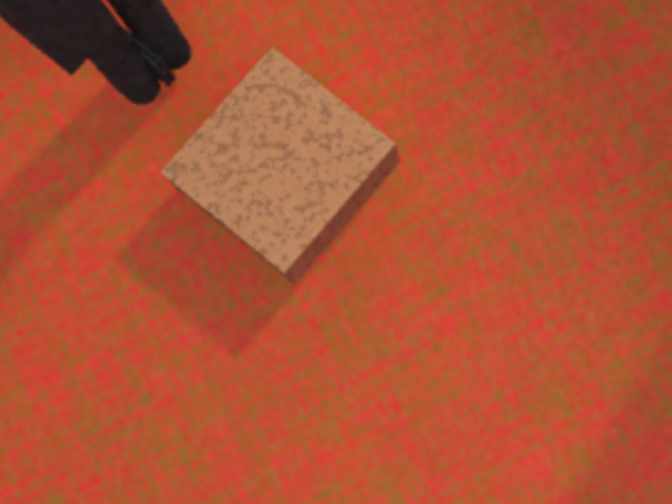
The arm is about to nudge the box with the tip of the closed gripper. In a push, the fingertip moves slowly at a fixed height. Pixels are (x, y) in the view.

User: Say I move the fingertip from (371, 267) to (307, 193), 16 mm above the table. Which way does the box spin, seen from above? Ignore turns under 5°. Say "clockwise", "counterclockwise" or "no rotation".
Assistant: no rotation
